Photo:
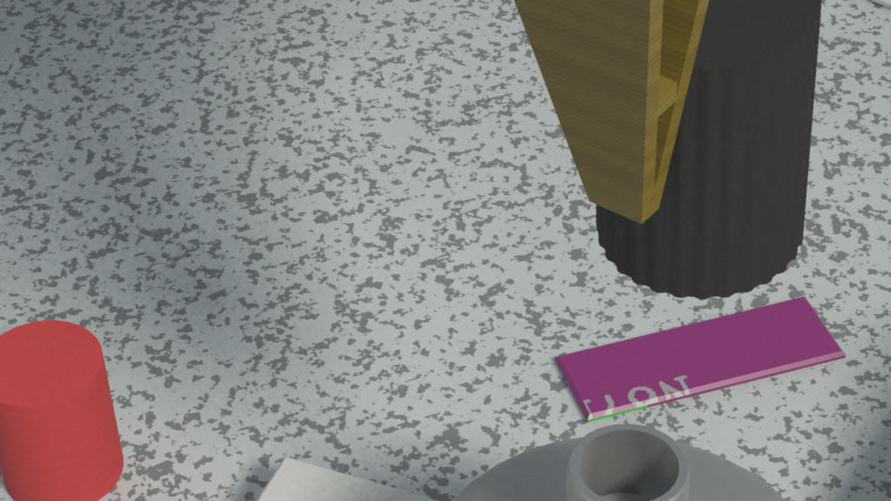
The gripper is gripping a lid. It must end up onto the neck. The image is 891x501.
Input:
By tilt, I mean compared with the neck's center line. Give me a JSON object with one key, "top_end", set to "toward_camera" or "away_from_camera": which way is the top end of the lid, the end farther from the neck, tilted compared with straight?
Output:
{"top_end": "toward_camera"}
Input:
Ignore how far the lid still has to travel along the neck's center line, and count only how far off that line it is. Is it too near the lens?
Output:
Yes
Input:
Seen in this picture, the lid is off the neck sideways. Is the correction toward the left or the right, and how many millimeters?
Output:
Toward the left, 5.8 mm
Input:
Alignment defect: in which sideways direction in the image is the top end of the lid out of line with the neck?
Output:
Left
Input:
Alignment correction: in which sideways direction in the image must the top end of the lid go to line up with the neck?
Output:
Right
